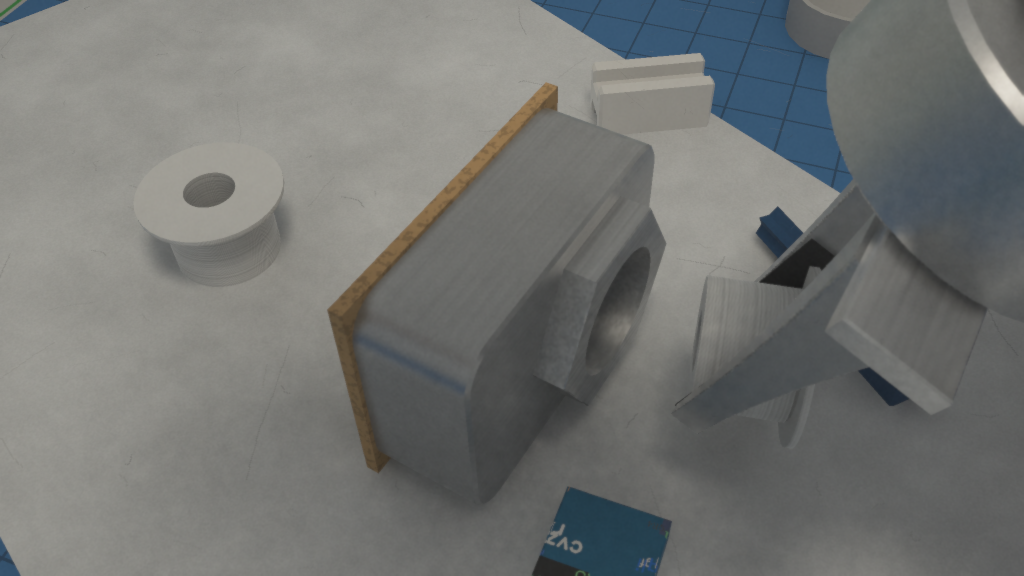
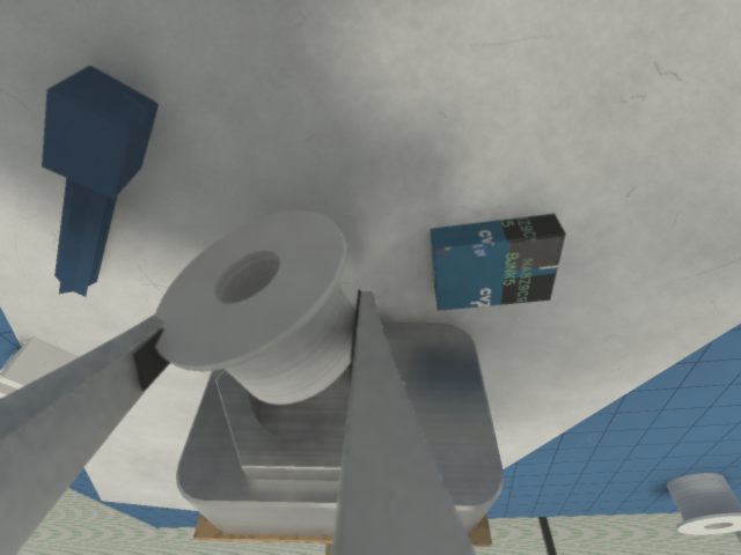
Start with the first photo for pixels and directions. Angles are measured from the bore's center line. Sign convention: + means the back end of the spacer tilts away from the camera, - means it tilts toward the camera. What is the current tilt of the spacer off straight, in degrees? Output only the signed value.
+13
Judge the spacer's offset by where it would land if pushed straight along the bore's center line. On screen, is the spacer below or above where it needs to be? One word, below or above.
above
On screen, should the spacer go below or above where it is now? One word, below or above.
below
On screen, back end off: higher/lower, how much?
Higher, 15°
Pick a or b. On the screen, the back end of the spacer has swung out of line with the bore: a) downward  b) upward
b
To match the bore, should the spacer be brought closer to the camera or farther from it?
Farther
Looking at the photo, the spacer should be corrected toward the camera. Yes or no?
No
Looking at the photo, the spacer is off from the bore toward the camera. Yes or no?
Yes
